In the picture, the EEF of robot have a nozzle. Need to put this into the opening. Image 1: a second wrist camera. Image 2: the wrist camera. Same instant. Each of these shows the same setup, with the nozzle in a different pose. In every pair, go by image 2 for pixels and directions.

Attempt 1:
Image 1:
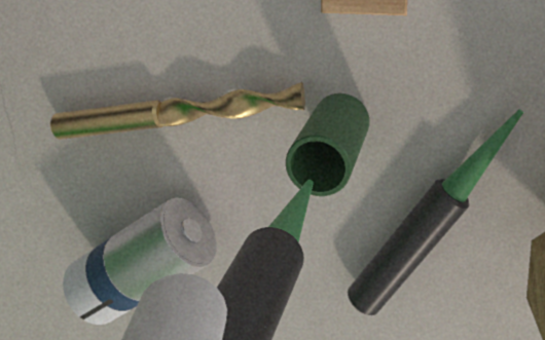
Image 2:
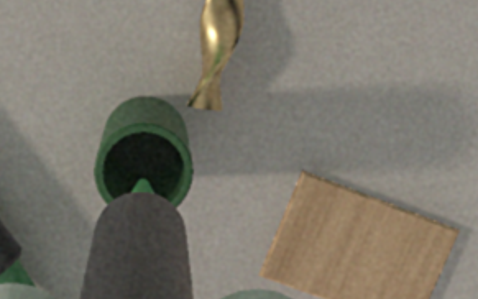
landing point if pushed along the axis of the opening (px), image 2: [143, 172]

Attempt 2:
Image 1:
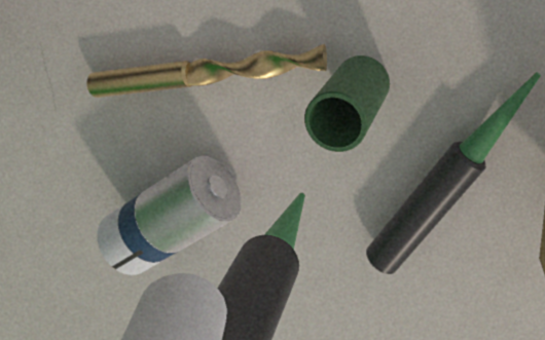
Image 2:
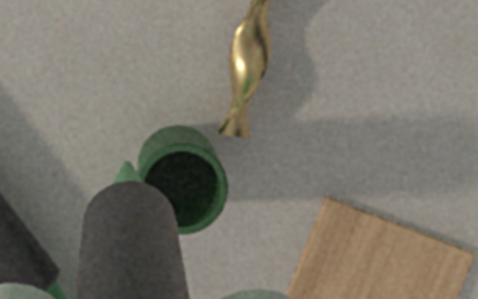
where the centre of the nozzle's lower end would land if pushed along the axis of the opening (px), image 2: [129, 150]

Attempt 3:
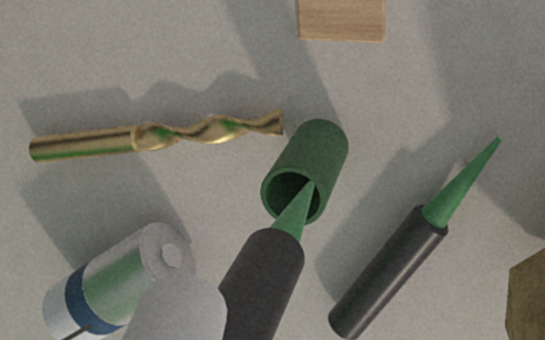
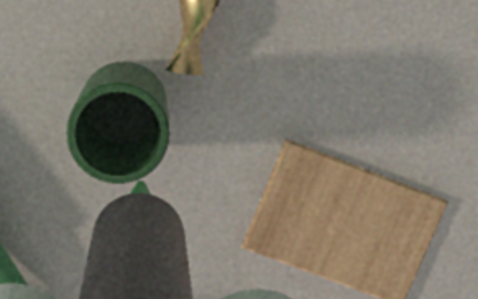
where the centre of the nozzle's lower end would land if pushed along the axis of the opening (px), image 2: [141, 179]

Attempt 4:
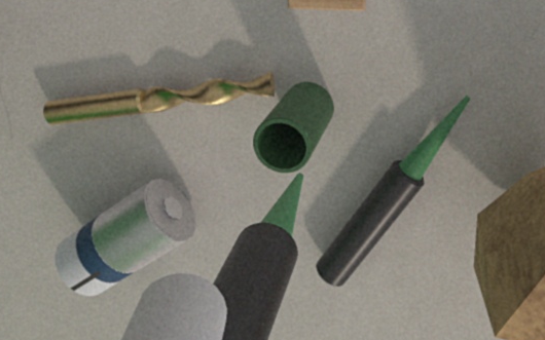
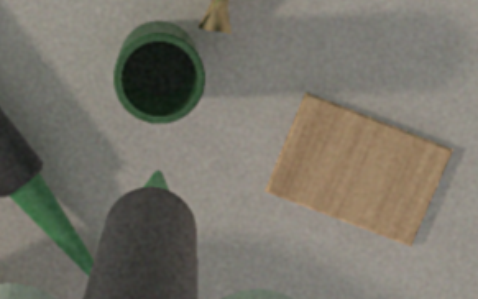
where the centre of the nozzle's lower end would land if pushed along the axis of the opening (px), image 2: [157, 145]

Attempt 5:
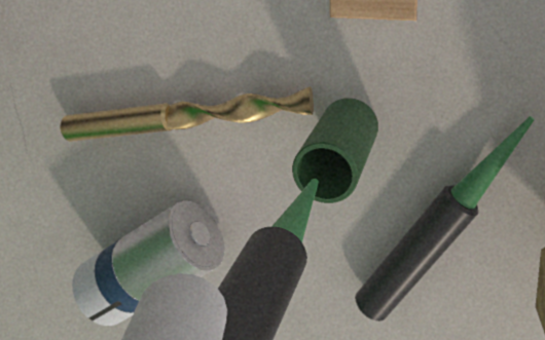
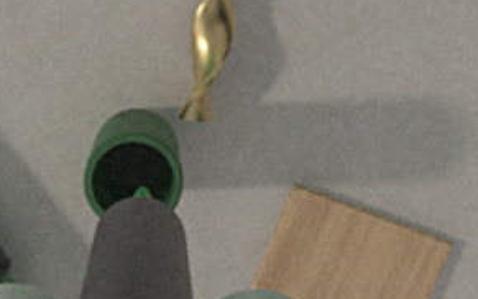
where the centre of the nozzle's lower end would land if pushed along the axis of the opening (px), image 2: [143, 182]
